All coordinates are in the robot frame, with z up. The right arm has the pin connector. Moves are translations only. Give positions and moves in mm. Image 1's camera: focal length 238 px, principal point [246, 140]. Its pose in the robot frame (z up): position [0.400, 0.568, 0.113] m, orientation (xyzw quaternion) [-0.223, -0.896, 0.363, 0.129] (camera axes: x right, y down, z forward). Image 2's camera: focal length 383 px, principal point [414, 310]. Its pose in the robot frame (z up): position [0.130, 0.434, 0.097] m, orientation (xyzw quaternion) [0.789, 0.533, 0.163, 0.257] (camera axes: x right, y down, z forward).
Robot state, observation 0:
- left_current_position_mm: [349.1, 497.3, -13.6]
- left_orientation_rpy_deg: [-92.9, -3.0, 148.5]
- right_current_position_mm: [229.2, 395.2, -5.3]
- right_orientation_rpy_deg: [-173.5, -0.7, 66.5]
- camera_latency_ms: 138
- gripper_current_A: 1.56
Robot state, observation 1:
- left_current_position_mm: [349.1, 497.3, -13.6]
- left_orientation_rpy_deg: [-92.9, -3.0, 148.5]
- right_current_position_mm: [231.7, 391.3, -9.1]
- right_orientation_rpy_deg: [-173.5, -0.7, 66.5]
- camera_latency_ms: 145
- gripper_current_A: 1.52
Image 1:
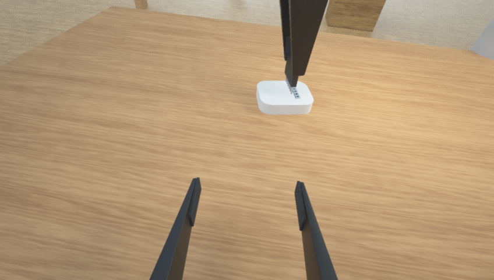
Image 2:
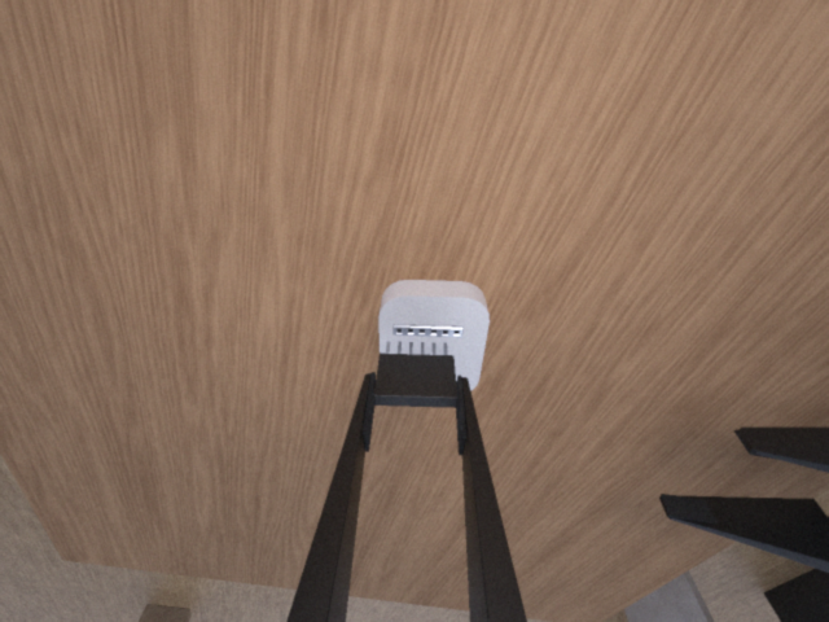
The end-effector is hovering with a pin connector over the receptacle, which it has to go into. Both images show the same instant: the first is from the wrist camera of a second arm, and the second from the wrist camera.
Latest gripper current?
1.52 A

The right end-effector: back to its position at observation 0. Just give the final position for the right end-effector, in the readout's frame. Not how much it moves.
[229.2, 395.2, -5.3]

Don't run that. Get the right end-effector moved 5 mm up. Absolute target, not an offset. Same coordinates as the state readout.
[231.7, 391.3, -4.1]
